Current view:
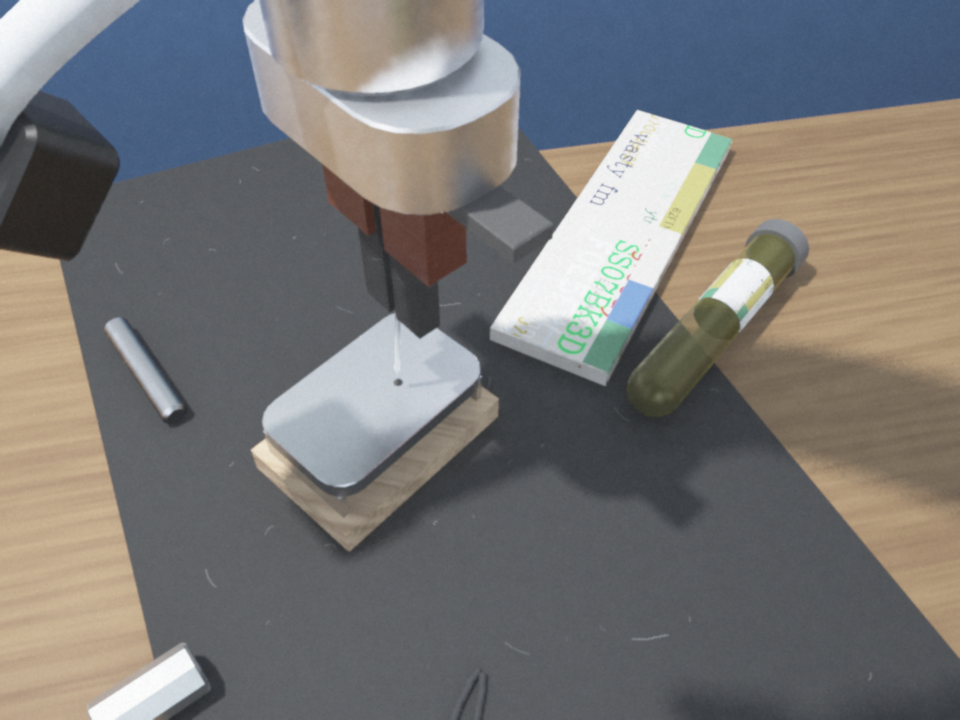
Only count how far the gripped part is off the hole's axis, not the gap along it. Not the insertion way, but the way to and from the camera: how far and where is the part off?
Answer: 2.8 mm too close to the camera

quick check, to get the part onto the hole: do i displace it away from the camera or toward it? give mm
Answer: away from the camera, 2.8 mm

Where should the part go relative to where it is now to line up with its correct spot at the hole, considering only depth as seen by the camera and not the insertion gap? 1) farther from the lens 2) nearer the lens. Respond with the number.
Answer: 1

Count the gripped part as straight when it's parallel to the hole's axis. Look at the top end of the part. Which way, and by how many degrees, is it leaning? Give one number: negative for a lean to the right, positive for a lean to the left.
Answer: -4°
